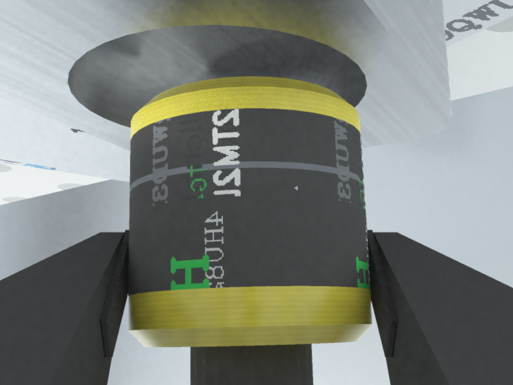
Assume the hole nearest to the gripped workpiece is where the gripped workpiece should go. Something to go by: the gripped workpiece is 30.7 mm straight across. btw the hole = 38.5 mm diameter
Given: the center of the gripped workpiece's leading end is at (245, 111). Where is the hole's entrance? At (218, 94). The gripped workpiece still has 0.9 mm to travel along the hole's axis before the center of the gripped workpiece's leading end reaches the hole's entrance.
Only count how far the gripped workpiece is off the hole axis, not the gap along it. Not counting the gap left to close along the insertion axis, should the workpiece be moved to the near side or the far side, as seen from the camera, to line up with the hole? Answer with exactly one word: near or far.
near

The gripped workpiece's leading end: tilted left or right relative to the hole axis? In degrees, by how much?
1° left

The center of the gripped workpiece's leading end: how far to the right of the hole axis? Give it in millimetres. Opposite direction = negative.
+3.6

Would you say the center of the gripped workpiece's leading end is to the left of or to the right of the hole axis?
right

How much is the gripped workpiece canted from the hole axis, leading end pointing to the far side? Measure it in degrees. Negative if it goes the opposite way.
-3
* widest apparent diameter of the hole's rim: 298 px
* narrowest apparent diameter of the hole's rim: 114 px
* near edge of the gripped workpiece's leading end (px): (247, 76)
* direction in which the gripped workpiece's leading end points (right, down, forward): [-0.02, -0.97, 0.22]
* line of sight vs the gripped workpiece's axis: 72°
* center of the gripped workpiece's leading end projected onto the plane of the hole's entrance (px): (245, 105)
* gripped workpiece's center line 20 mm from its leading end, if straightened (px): (244, 257)
